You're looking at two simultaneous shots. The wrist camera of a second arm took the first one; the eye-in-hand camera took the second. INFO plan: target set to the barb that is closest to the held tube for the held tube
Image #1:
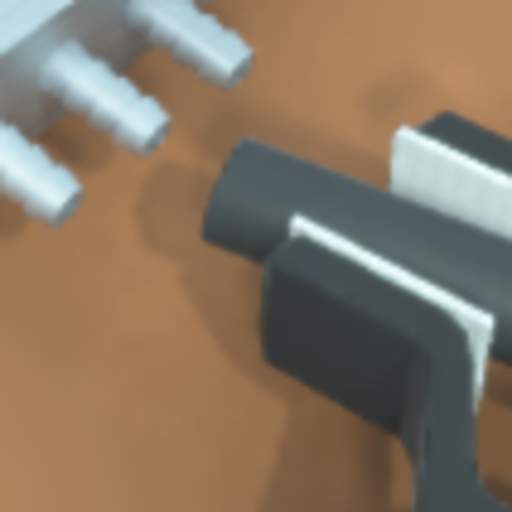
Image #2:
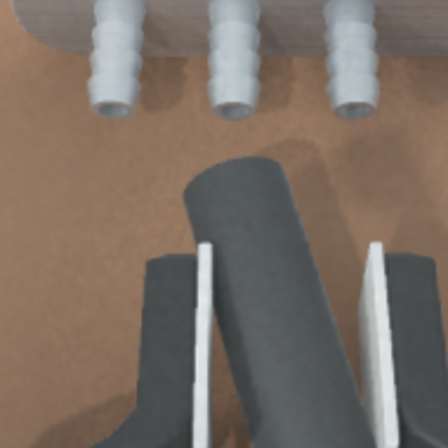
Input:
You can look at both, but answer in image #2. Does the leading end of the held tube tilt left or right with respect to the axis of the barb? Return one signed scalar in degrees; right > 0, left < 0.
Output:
-15

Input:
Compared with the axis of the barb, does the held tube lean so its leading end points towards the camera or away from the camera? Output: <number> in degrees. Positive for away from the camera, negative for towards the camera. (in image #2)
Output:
+6

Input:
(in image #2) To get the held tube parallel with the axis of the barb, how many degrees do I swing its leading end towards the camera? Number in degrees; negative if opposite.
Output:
+6
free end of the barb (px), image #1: (156, 139)
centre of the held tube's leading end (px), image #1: (223, 188)
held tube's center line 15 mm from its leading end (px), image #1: (363, 244)
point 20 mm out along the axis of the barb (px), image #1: (308, 254)
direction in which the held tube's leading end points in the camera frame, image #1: [-0.85, -0.39, 0.35]
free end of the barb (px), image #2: (233, 111)
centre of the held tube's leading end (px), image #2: (233, 183)
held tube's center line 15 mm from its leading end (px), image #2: (270, 306)
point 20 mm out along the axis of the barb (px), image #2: (232, 280)
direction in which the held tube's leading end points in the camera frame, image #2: [-0.26, -0.75, 0.60]
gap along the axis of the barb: 8.9 mm
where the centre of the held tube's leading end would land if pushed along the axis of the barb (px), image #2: (233, 111)
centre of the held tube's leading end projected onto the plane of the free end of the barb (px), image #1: (156, 138)
